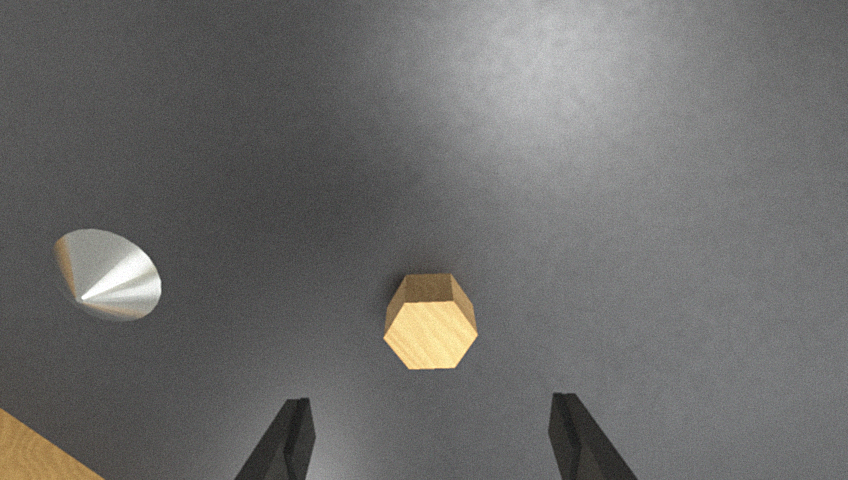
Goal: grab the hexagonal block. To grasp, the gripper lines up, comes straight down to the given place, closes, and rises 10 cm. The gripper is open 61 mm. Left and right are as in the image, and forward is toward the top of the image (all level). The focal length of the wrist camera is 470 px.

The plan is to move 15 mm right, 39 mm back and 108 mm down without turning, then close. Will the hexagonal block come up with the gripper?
No.
